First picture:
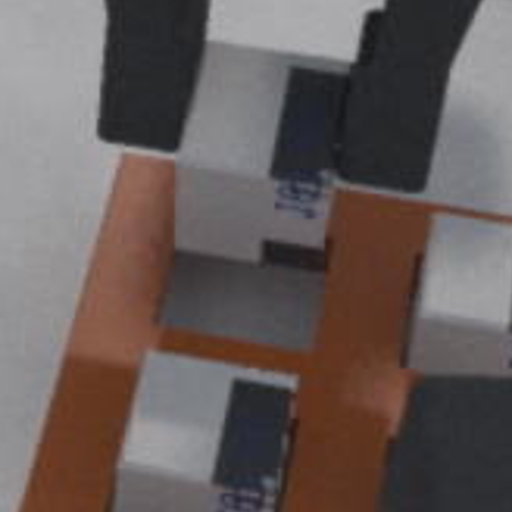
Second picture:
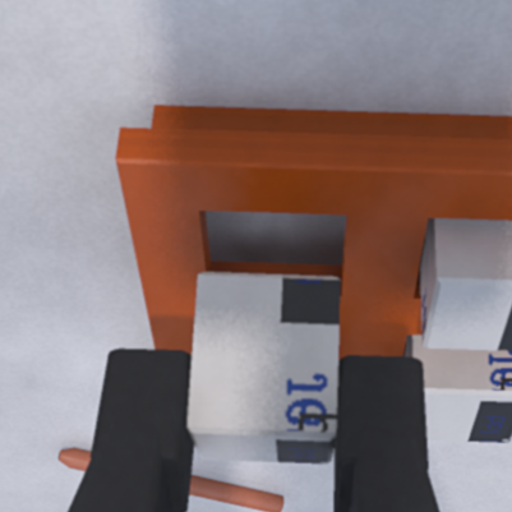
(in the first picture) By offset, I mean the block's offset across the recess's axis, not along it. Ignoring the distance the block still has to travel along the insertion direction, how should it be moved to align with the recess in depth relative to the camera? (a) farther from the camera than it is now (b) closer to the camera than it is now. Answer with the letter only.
b

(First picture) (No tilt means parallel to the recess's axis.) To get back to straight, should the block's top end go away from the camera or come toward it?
Away

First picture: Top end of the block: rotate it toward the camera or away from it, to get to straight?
Away
